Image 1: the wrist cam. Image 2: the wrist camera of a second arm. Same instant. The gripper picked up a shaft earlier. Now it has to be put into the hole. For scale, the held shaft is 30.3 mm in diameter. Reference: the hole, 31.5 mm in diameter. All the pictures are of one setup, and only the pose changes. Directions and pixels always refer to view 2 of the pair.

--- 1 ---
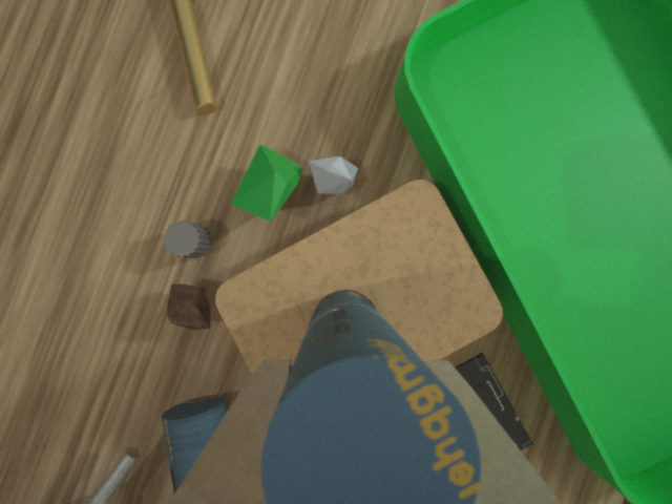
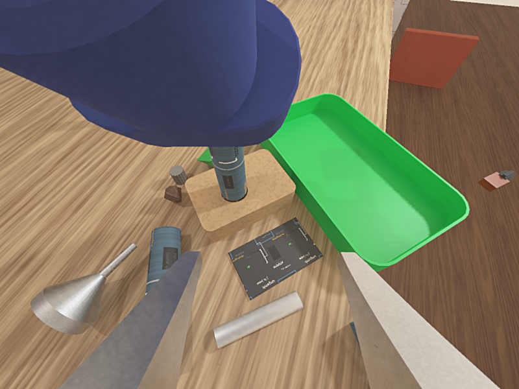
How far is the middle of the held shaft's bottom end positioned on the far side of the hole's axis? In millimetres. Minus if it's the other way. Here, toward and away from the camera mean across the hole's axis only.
0.4
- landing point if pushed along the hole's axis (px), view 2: (234, 190)
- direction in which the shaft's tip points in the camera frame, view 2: [0.00, 0.54, 0.84]
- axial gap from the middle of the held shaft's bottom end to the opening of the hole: 2.3 mm

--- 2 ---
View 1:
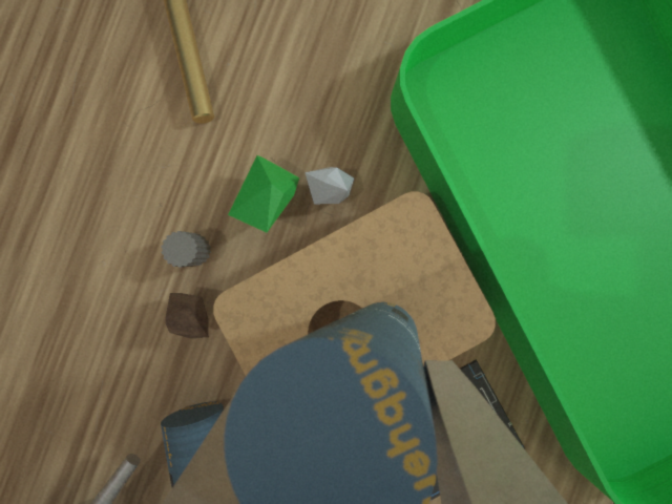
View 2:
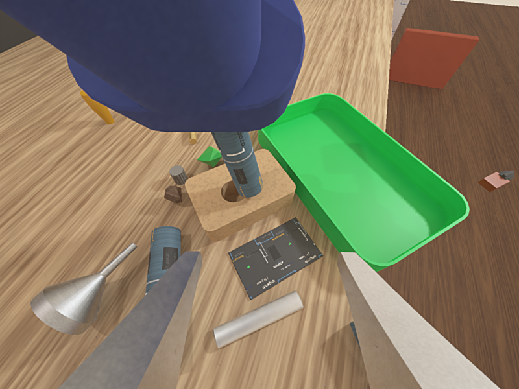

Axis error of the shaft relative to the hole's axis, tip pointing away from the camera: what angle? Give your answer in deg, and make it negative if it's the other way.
-6
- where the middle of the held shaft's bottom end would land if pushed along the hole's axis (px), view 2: (250, 190)
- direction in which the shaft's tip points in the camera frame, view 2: [0.19, 0.58, 0.79]
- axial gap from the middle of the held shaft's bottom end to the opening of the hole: 7.4 mm

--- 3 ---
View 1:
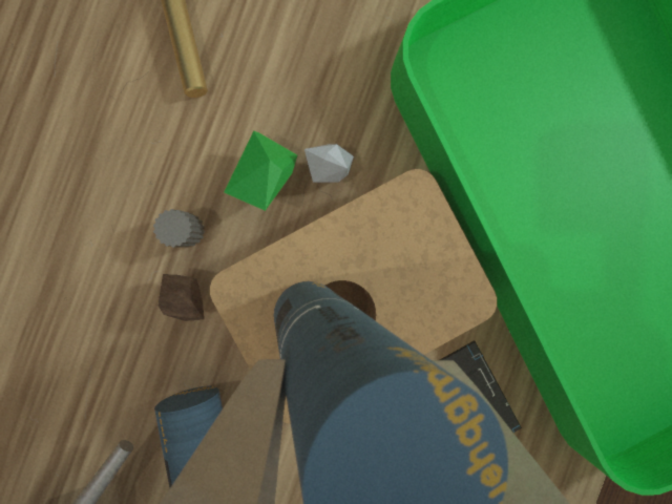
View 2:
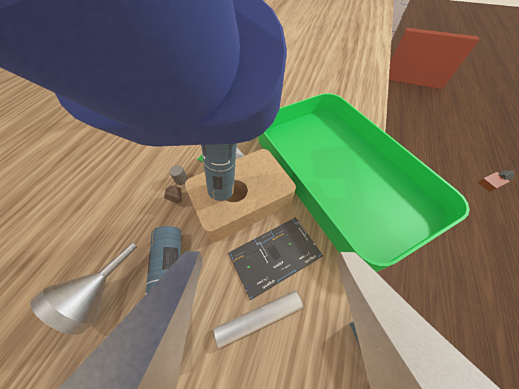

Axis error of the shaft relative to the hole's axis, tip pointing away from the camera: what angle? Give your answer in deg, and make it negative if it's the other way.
3

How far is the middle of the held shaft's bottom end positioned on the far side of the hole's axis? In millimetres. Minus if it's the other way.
4.8
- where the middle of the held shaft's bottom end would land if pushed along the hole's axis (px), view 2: (220, 190)
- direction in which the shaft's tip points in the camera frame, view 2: [-0.14, 0.52, 0.84]
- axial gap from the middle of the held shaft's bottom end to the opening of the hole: 2.4 mm

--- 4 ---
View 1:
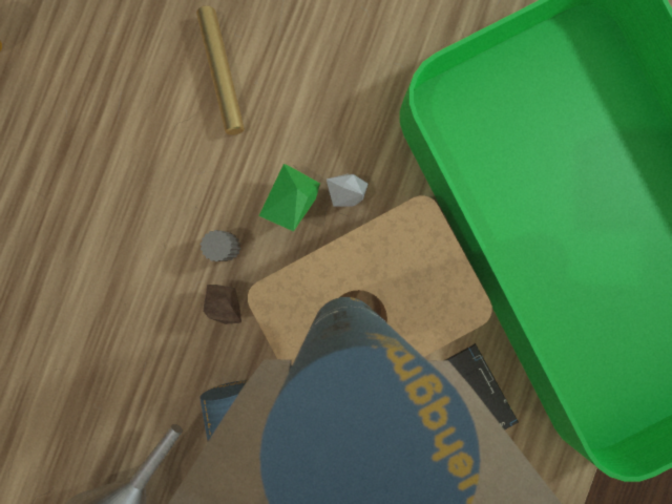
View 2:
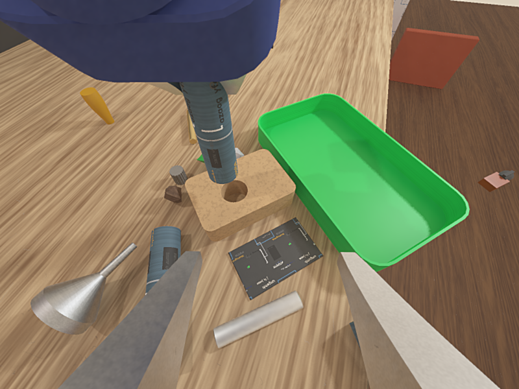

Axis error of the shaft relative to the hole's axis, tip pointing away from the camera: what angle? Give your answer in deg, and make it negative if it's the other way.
-3

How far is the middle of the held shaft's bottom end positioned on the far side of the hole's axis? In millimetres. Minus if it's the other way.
2.1
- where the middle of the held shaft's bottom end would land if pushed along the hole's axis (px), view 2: (227, 190)
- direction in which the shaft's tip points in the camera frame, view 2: [0.00, 0.57, 0.82]
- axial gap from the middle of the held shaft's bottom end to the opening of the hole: 34.0 mm

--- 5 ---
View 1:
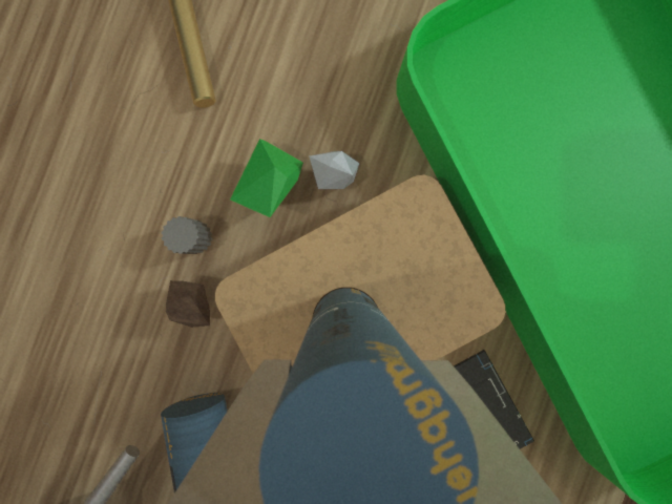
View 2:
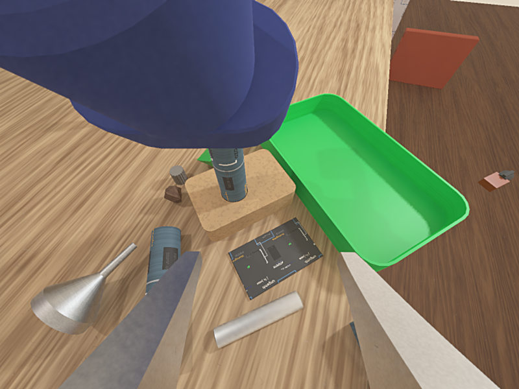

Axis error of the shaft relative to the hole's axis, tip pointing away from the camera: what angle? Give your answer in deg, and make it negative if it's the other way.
0

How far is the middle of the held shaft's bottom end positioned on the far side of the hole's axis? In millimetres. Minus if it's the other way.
0.0
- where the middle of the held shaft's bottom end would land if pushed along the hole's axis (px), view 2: (234, 190)
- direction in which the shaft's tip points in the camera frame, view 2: [0.01, 0.54, 0.84]
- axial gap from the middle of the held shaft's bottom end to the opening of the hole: 0.1 mm
